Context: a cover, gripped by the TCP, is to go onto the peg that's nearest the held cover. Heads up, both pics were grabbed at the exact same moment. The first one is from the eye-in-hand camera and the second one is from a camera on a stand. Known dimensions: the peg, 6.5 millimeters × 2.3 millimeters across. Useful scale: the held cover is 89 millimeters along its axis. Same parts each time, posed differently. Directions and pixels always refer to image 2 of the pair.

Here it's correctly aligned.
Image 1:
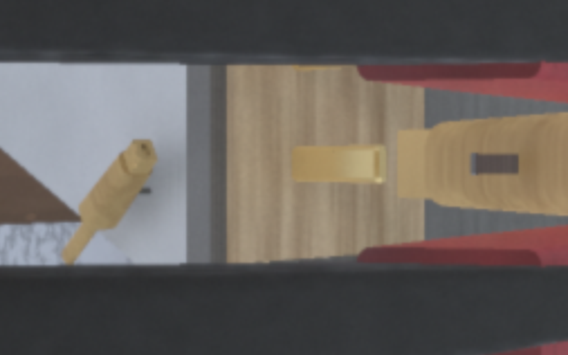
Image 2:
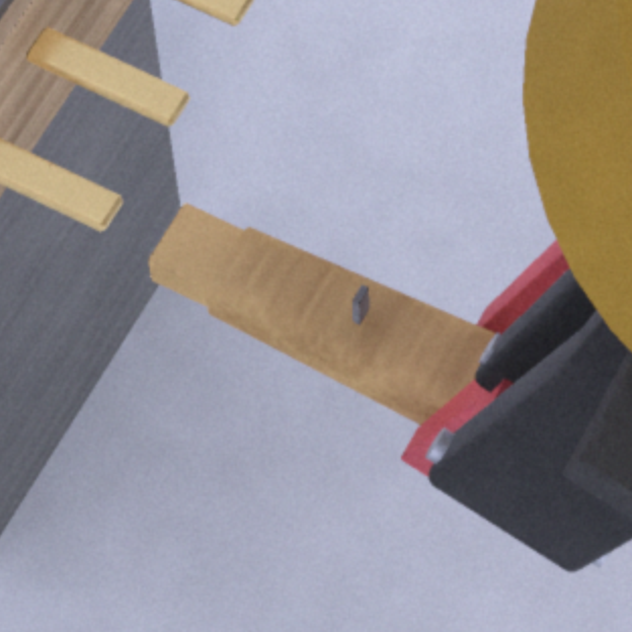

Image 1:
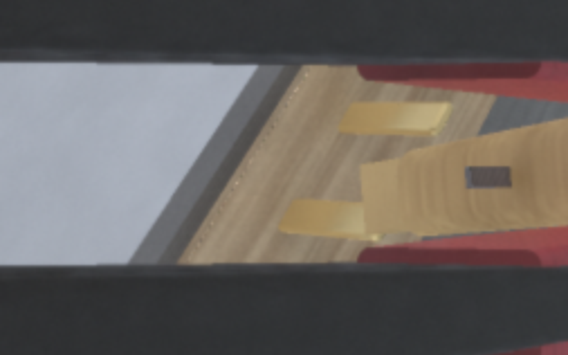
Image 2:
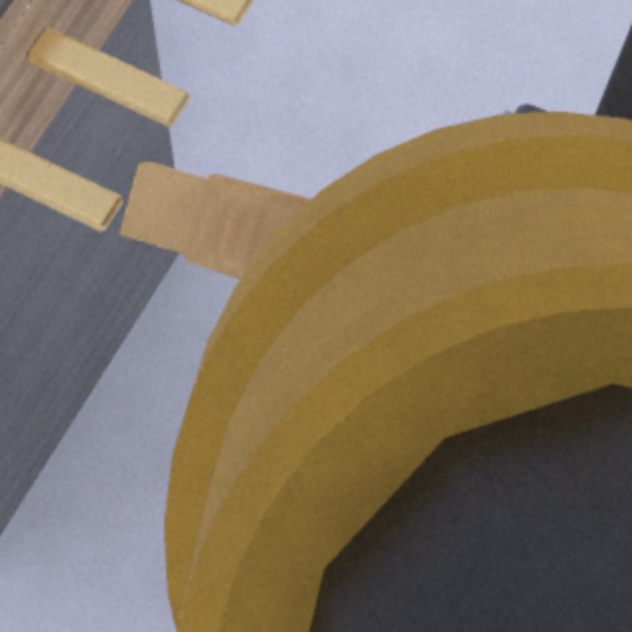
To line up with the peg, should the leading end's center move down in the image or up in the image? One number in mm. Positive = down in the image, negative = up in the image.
3.6
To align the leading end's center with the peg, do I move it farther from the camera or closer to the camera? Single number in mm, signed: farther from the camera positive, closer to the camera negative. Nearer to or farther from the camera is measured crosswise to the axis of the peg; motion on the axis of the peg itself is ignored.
3.6
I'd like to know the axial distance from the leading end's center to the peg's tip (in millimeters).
2.9

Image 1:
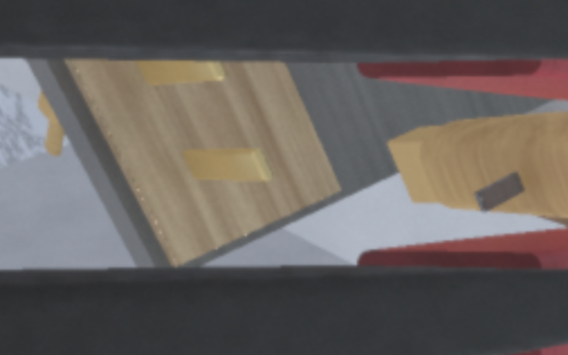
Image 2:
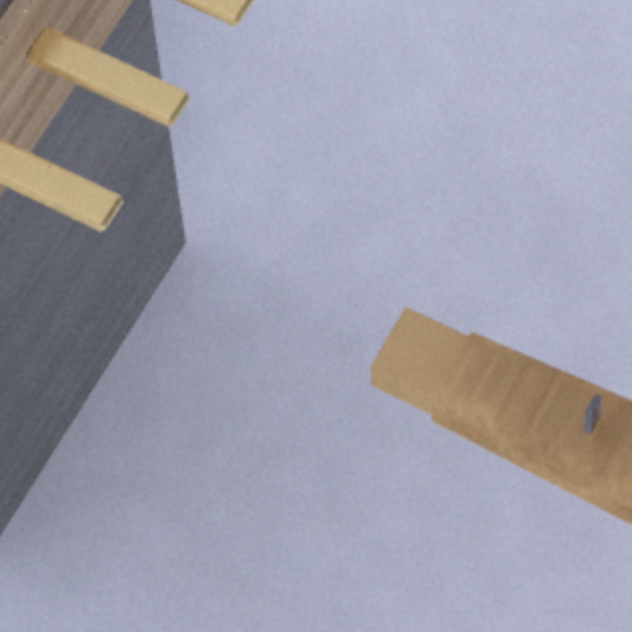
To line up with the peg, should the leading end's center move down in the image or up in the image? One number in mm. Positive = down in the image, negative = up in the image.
0.1
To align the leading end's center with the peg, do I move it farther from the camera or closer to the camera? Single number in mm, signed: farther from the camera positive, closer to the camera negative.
0.1
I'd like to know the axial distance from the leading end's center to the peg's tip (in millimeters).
46.5
